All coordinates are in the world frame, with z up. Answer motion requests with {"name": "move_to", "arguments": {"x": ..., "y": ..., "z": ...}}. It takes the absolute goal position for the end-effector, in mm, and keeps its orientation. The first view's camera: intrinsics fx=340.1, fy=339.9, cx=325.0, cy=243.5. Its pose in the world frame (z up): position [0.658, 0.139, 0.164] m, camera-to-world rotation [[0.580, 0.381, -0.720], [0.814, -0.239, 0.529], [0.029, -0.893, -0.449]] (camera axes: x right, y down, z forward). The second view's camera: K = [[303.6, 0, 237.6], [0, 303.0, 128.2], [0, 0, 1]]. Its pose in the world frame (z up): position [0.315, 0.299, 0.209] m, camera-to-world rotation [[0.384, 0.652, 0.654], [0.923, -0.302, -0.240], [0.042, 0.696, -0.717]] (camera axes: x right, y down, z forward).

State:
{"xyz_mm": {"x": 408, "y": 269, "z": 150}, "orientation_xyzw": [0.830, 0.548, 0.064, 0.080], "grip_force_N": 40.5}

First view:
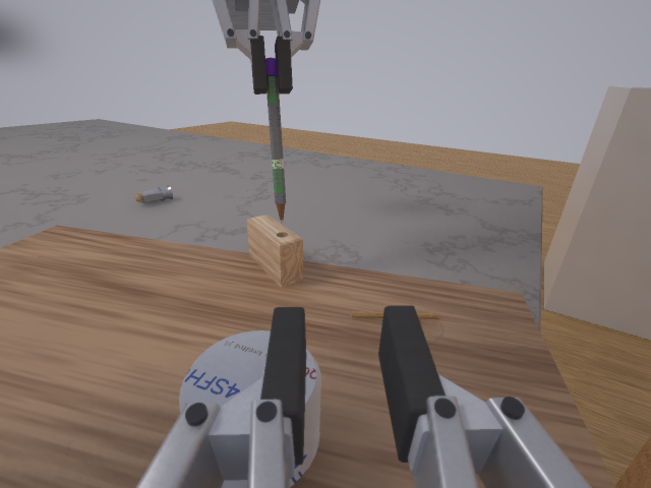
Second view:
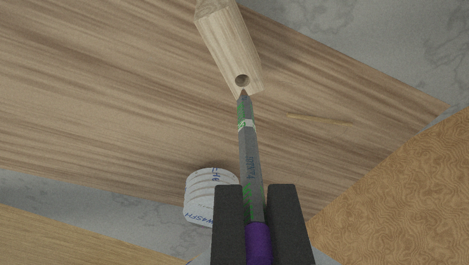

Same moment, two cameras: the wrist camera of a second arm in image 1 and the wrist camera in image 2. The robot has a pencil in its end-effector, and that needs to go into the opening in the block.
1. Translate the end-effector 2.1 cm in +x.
{"name": "move_to", "arguments": {"x": 429, "y": 269, "z": 150}}
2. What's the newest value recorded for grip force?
40.5 N
